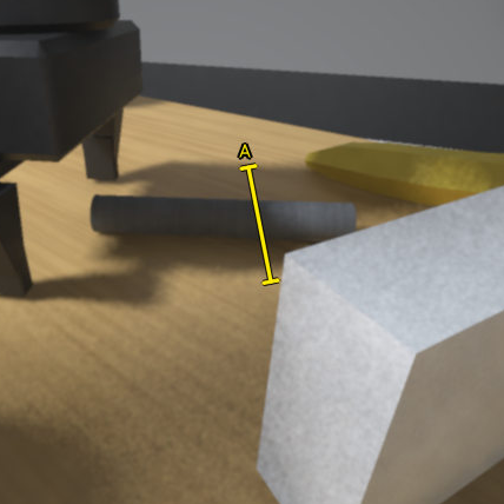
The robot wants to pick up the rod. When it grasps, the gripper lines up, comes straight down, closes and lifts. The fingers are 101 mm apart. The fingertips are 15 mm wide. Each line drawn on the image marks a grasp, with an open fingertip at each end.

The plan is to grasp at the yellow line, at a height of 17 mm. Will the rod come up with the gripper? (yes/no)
no
